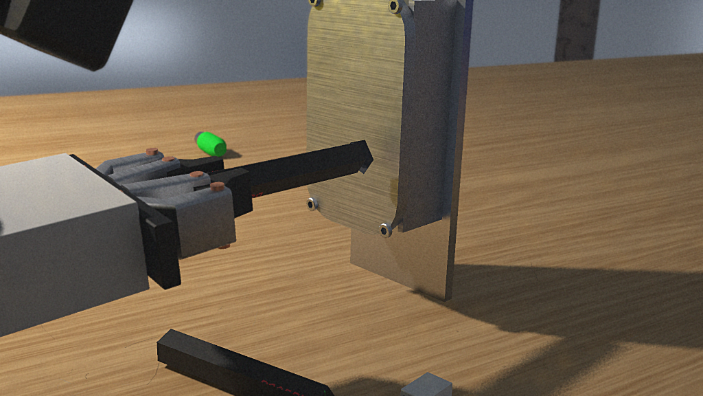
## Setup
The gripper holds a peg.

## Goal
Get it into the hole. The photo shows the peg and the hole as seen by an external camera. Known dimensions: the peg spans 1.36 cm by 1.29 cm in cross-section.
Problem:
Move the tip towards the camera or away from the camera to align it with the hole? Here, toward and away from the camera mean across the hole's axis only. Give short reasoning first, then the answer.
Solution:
Tip at (354, 156), hole at (360, 156)
Gap along the axis ≈ 12.1 mm
Pushed straight in, it lands at (374, 152)
Its miss has a component of 14.4 px towards the camera
Scale that way ≈ 1.57 px/mm
Offset = 14.4 / 1.57 = 9.2 mm
Answer: Away

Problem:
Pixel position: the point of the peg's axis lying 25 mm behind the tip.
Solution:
(311, 166)

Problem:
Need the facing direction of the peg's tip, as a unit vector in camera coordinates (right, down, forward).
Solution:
[0.71, -0.19, 0.68]

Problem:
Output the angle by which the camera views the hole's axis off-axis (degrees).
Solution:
46

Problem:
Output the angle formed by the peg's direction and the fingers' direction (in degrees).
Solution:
9
